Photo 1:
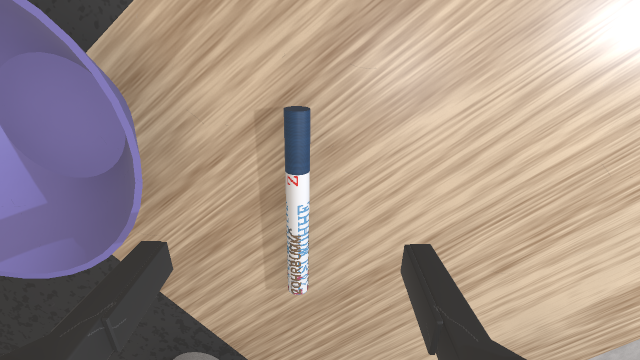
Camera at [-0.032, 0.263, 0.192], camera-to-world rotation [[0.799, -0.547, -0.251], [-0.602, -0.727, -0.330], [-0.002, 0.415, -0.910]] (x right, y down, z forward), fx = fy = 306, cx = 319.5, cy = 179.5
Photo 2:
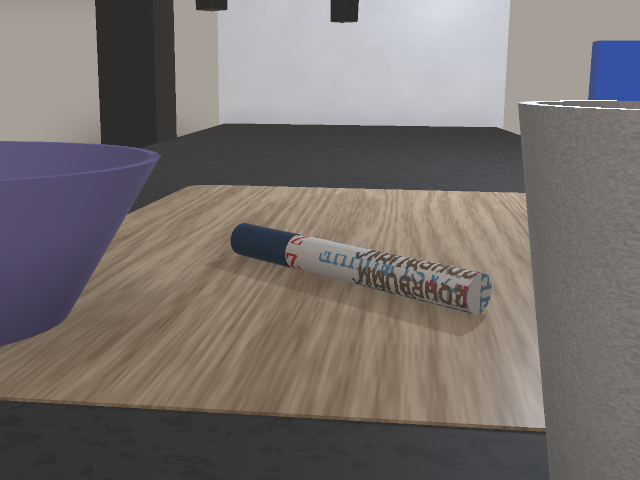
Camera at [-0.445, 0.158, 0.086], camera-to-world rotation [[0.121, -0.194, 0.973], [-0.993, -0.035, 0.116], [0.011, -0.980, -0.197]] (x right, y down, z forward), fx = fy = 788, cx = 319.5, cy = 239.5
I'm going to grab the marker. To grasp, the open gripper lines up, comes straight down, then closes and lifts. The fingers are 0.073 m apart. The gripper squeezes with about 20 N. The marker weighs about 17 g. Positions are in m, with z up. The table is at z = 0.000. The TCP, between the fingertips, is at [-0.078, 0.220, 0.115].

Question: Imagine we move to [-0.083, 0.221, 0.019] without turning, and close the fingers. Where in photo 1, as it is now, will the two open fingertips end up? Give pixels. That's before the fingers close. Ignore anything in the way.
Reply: [234, 155] and [356, 157]

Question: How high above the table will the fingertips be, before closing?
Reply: 0.019 m

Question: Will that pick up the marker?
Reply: No.

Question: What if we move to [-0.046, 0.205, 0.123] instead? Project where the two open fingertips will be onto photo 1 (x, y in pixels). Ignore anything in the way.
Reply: [275, 254] and [536, 257]

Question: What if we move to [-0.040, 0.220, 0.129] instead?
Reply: [250, 217] and [553, 221]

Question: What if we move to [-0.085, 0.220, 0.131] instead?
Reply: [128, 305] and [395, 307]

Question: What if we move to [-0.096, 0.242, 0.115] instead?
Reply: [78, 236] and [316, 239]

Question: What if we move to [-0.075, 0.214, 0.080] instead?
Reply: [224, 207] and [396, 209]

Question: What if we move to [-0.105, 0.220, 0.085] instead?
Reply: [159, 240] and [330, 242]

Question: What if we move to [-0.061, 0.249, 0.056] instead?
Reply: [205, 109] and [369, 111]

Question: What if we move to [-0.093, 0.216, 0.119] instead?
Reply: [142, 292] and [371, 294]
